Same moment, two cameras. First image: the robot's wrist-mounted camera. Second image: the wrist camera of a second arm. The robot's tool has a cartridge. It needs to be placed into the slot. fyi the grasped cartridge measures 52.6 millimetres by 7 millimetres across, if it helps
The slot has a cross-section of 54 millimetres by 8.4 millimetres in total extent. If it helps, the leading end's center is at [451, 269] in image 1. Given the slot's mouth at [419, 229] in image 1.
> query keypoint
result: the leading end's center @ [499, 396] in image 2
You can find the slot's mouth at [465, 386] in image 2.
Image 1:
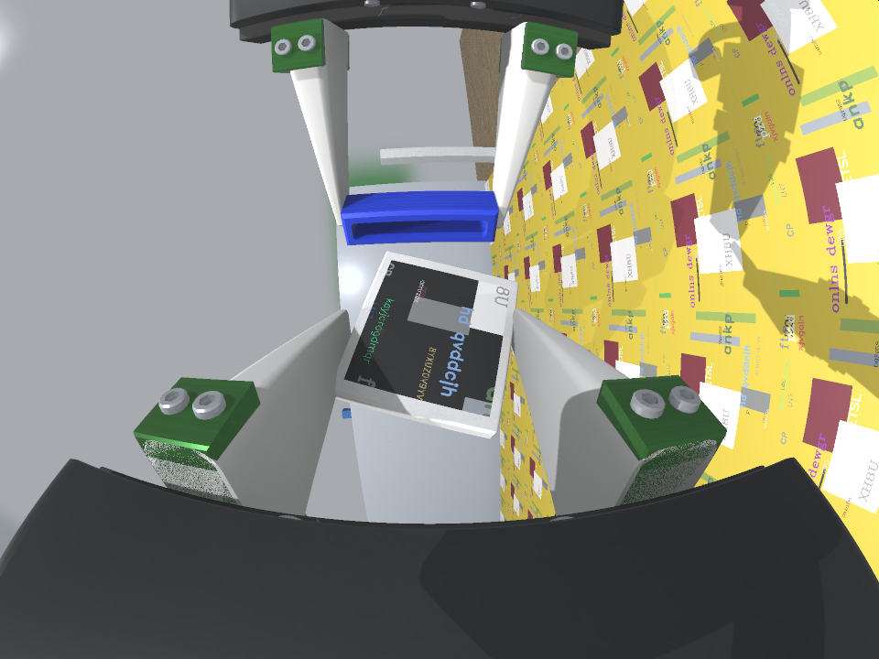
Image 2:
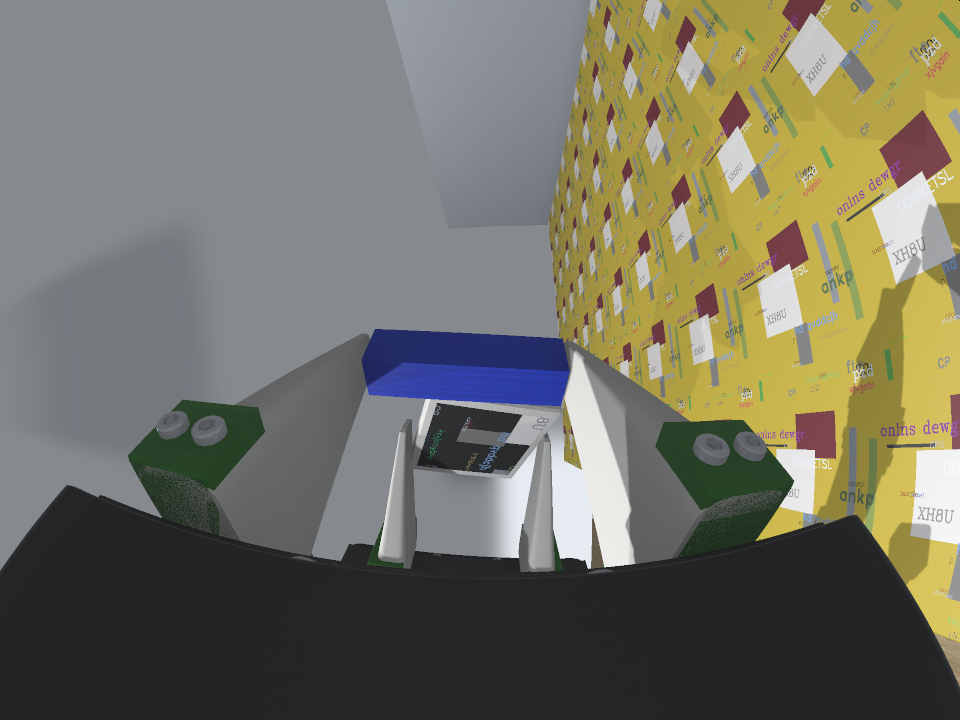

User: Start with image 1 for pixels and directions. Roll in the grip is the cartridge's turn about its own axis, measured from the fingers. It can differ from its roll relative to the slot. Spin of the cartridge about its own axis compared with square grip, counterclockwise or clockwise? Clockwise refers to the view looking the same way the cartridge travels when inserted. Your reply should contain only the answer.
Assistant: Clockwise
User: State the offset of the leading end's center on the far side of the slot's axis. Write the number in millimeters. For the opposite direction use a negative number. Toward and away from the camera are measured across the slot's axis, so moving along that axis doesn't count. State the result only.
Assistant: +10.1
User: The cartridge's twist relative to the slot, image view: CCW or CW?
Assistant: CW
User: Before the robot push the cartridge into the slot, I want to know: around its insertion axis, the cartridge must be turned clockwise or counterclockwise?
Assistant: Counterclockwise
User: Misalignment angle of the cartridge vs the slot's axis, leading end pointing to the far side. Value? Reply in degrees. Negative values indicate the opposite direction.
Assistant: -5
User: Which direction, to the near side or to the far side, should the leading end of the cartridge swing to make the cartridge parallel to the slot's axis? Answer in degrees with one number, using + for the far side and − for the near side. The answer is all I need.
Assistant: +5
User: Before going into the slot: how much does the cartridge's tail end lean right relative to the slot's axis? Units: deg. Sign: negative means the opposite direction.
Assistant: -15
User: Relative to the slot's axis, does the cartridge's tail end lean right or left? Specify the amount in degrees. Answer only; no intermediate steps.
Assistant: 15° left
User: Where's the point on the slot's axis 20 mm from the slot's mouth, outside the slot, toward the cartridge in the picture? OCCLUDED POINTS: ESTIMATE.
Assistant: [418, 262]
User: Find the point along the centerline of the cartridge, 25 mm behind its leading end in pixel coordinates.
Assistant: [437, 322]
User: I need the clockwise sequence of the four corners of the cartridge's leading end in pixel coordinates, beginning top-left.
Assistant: [389, 251], [516, 282], [513, 289], [389, 259]
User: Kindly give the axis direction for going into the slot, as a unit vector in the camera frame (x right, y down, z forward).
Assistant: [-0.02, -0.81, 0.59]
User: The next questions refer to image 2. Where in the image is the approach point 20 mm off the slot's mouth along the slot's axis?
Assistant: [464, 425]
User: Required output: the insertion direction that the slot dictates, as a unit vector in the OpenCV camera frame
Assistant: [0.02, -0.76, -0.65]
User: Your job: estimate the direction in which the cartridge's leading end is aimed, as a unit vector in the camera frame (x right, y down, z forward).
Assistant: [0.27, -0.67, -0.70]
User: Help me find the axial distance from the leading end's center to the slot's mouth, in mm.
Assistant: 13.5
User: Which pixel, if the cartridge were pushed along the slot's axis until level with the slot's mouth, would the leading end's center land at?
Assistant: [502, 368]
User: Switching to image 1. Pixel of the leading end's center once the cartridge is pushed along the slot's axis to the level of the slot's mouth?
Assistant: [450, 247]
